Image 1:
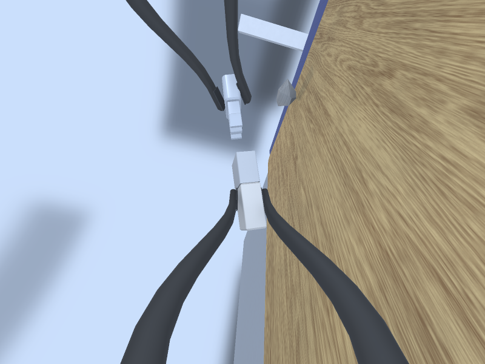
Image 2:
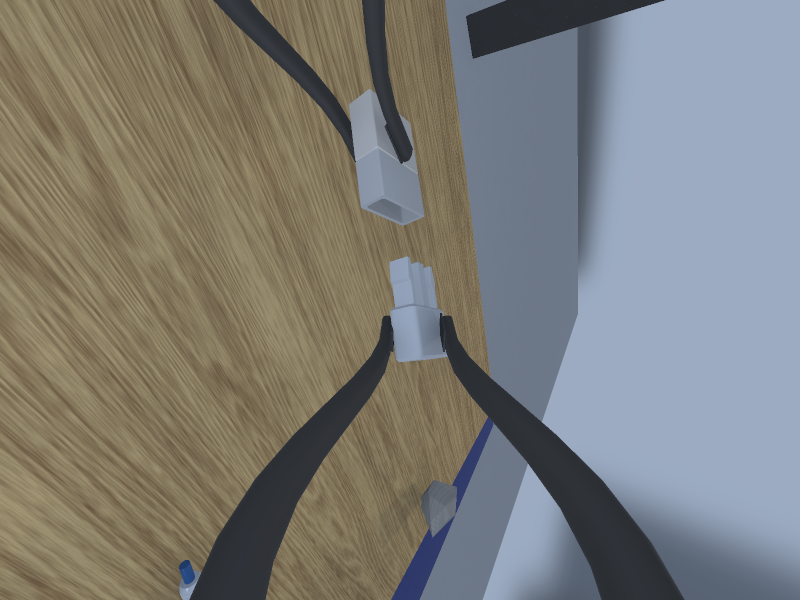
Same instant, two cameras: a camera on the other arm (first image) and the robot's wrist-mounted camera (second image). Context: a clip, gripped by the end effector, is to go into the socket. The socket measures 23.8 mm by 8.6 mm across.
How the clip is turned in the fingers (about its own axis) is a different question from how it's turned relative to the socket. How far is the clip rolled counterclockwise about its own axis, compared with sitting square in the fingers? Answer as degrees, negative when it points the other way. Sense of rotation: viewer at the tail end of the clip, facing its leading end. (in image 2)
29

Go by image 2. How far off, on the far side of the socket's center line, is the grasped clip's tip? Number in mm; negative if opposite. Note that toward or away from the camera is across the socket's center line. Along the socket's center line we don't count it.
4.2

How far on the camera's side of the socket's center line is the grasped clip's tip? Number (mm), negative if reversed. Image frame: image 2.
-4.2

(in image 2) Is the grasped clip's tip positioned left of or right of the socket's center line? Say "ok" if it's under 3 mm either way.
Right

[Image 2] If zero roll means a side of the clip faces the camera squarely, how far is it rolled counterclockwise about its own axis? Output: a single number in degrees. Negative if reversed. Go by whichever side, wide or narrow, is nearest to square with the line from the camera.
26

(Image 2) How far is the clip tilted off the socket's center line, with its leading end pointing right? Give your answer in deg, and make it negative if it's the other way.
0
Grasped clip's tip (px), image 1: x=236, y=133
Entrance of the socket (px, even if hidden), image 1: x=242, y=158
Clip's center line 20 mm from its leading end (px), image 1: x=233, y=107
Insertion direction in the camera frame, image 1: [0.13, 0.97, -0.21]
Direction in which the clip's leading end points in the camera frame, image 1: [0.13, 0.97, -0.21]
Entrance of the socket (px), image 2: x=394, y=211
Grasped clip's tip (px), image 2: x=411, y=264
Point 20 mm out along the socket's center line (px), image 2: x=401, y=260
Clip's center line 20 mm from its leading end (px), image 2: x=418, y=315
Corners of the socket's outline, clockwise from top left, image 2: x=365, y=207, x=383, y=197, x=420, y=216, x=403, y=223
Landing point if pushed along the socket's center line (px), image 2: x=404, y=215
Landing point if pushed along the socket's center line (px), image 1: x=240, y=161

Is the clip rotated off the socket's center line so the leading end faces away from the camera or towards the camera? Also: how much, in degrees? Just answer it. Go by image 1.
0 degrees
